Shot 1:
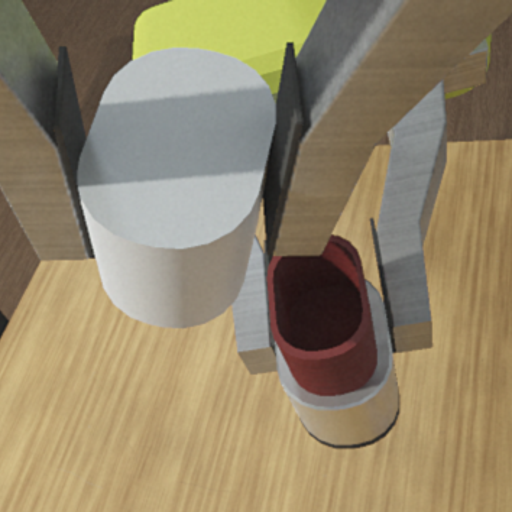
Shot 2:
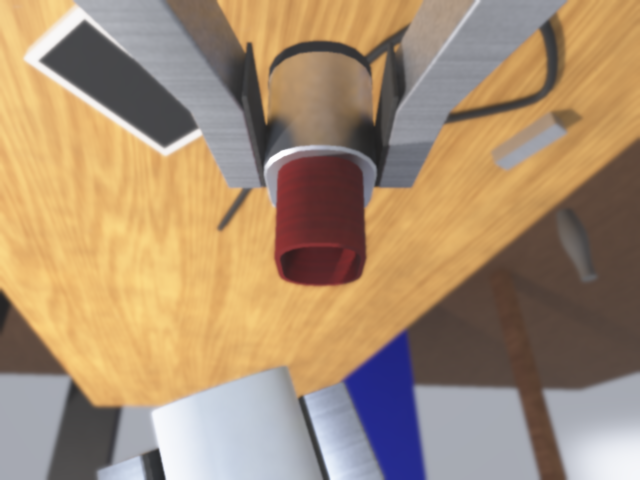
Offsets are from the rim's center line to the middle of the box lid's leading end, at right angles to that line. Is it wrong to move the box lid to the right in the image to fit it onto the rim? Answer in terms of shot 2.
No
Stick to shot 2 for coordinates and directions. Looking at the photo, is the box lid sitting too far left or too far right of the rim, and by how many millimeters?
Too far left, 20.5 mm
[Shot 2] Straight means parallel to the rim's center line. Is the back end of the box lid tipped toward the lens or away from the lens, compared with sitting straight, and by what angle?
Away from the lens, 3°
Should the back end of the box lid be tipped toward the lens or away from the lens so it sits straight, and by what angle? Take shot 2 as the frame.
Toward the lens, 3°
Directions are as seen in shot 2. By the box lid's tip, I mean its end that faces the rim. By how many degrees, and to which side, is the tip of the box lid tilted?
19° to the left
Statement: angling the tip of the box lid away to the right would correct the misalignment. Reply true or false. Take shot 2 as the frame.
true
